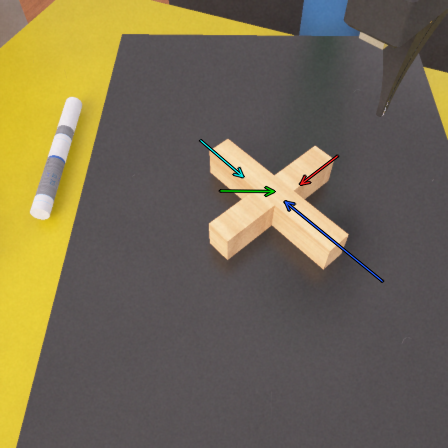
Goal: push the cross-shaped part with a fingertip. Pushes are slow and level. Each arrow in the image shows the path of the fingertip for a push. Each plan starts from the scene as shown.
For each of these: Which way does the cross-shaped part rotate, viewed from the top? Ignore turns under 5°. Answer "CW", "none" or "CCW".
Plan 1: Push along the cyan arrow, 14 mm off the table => none
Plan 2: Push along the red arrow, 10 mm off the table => none
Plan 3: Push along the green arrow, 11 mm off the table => CW
